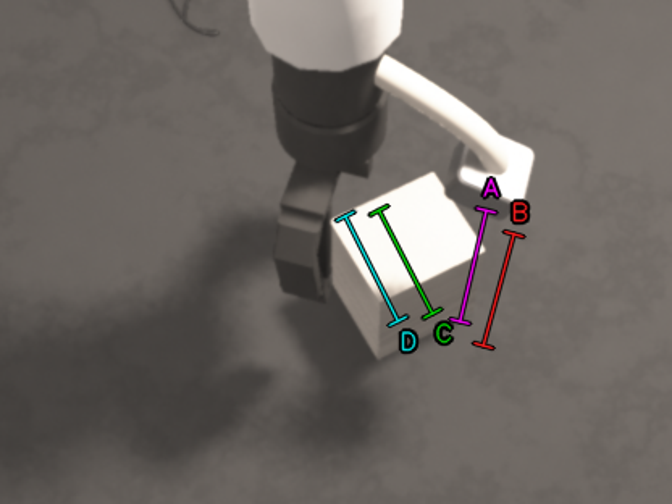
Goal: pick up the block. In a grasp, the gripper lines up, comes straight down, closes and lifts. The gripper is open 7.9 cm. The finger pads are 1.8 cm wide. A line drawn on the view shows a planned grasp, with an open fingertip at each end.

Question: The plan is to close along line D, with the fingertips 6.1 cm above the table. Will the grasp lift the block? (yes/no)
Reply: yes
